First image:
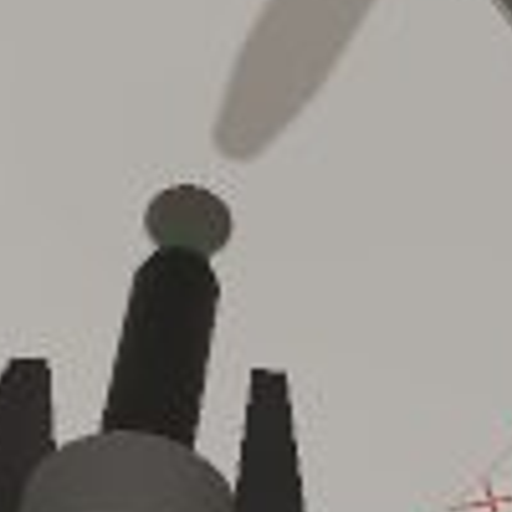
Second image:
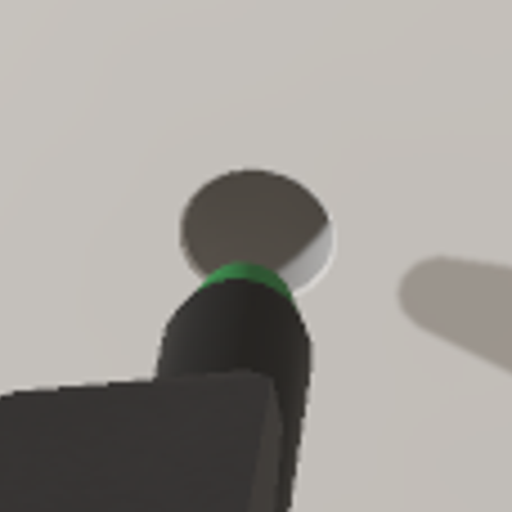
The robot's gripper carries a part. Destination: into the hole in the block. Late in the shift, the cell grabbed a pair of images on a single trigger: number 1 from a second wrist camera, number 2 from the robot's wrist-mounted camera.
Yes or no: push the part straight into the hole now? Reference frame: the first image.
Yes. It's lined up and straight, so guide it straight in.
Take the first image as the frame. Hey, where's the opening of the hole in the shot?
(188, 223)
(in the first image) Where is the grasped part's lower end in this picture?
(181, 260)
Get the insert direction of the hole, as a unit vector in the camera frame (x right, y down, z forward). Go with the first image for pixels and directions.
[0.02, -0.60, 0.80]
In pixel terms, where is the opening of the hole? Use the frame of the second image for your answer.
(257, 237)
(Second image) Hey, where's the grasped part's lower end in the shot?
(246, 302)
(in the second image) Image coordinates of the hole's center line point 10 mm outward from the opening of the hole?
(239, 336)
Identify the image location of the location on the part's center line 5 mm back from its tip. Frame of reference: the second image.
(237, 354)
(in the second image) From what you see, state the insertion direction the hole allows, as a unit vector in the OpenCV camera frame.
[0.02, -0.60, 0.80]
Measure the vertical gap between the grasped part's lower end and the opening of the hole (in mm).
6.7
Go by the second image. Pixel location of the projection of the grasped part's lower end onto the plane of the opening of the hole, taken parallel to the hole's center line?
(258, 236)
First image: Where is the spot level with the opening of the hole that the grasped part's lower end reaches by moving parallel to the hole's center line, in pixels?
(188, 223)
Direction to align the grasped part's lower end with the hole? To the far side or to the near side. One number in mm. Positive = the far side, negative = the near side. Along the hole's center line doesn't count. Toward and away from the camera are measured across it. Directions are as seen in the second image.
0.0
